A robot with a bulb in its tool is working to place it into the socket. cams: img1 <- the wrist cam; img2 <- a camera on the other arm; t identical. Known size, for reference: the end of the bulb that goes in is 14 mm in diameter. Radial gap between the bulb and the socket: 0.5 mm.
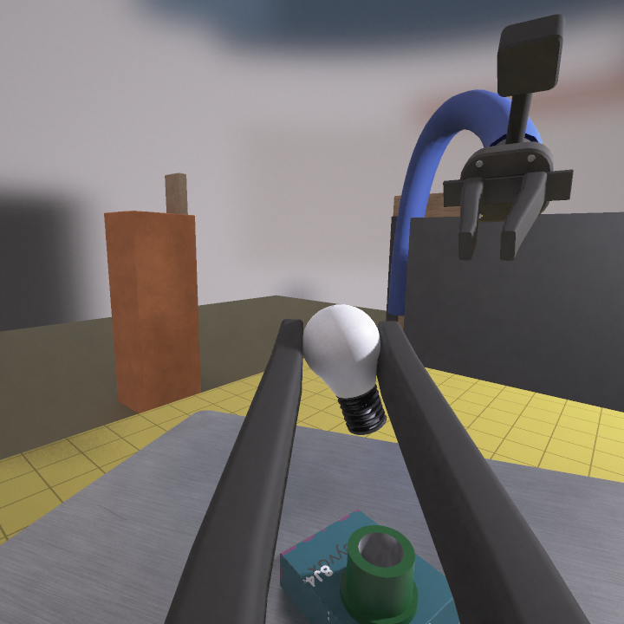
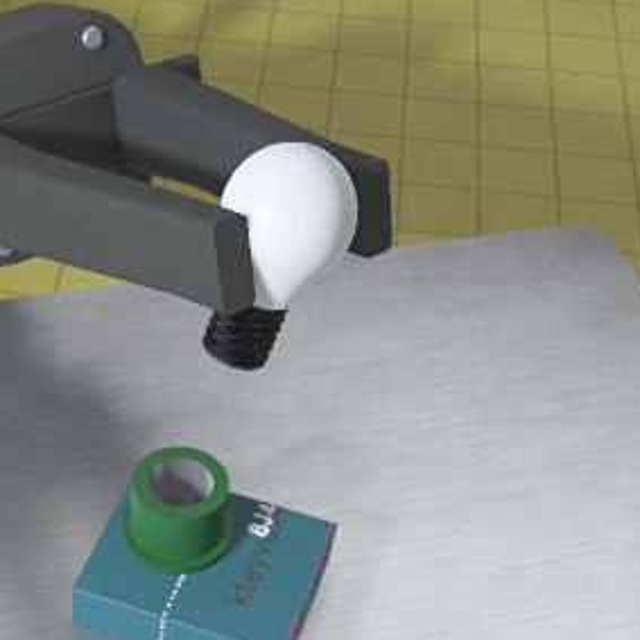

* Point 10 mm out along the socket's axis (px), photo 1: (382, 522)
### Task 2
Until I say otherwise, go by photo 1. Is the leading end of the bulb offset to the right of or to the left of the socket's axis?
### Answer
Left
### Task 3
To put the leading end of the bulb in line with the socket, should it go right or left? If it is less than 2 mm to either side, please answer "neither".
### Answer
Right
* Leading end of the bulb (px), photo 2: (233, 352)
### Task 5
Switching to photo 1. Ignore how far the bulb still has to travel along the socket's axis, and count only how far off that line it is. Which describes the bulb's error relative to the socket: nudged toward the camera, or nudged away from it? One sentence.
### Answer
It's nudged away from the camera.
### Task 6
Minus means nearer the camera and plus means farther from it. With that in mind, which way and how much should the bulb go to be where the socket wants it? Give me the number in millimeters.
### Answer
-6 mm
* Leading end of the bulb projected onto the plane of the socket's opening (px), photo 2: (217, 493)
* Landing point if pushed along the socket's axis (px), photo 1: (362, 533)
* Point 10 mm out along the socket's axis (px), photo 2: (182, 451)
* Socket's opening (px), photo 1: (380, 549)
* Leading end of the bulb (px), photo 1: (367, 423)
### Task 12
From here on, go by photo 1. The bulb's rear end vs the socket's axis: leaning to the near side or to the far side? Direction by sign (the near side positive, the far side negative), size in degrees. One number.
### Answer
6
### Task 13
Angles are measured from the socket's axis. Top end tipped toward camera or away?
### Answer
toward
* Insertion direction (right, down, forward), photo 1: [-0.02, 0.98, 0.18]
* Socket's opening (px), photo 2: (180, 481)
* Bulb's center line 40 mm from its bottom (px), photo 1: (331, 313)
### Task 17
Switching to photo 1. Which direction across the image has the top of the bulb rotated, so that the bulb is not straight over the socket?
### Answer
Left
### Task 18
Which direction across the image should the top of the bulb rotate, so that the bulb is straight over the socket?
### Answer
Right
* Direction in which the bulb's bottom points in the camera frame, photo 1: [0.31, 0.93, 0.21]
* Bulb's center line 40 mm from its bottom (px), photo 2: (309, 161)
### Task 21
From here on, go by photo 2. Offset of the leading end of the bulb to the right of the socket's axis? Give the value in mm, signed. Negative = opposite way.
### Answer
9
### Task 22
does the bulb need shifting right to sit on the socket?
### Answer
no
